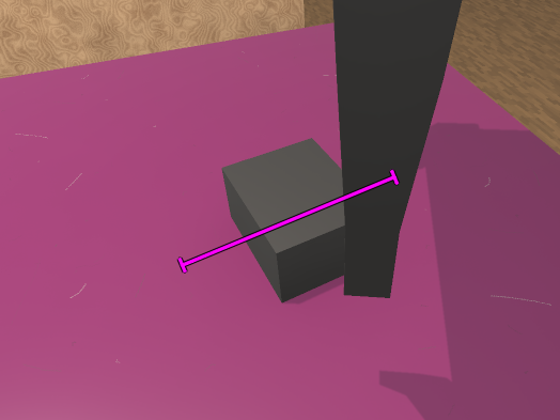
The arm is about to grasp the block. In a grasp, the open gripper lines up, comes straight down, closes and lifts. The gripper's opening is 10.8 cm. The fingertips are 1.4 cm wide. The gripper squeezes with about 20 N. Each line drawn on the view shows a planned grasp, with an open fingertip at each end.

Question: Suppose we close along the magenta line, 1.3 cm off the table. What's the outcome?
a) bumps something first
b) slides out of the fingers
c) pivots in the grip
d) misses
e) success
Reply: e
